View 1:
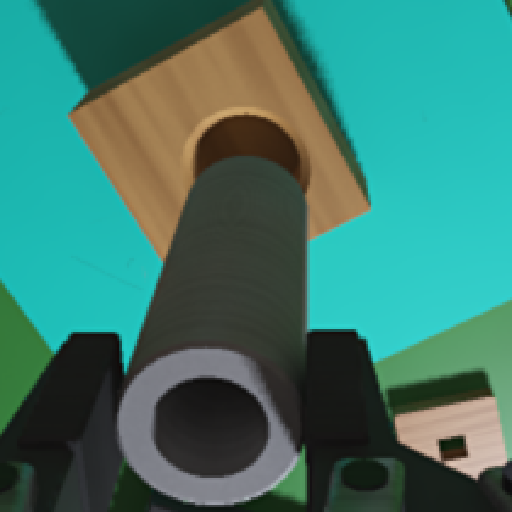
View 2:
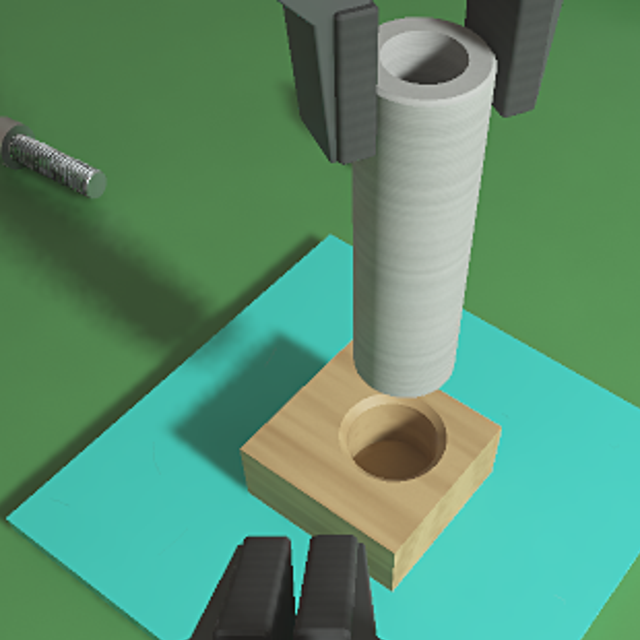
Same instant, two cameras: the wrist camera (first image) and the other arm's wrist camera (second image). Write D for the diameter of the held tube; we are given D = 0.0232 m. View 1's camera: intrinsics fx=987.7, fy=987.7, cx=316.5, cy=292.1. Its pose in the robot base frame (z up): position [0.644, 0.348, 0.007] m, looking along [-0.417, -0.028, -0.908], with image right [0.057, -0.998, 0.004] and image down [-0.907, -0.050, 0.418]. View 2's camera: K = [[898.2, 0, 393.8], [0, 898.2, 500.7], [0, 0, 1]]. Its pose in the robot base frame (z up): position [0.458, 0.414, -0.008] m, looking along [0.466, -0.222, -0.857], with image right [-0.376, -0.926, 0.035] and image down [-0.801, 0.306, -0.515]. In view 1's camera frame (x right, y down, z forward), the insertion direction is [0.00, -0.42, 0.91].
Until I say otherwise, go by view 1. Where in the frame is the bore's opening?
[245, 170]
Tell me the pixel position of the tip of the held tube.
[246, 215]
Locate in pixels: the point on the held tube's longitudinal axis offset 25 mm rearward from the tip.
[237, 269]
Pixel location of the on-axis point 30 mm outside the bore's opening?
[236, 220]
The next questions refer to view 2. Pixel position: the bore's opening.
[393, 436]
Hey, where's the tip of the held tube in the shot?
[404, 357]
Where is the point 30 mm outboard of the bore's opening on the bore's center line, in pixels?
[397, 359]
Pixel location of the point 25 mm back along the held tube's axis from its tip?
[409, 277]
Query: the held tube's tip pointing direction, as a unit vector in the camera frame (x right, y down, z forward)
[-0.03, 0.51, 0.86]
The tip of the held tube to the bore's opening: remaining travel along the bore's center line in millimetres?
29.3 mm
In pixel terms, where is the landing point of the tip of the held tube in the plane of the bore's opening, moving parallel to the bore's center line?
[399, 431]
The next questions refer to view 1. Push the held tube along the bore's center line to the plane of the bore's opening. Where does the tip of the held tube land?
[255, 168]
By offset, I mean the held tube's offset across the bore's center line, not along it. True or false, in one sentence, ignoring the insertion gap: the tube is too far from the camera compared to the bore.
False, it is not too far from the camera.
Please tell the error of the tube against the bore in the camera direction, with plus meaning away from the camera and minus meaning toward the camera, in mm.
-0.9 mm
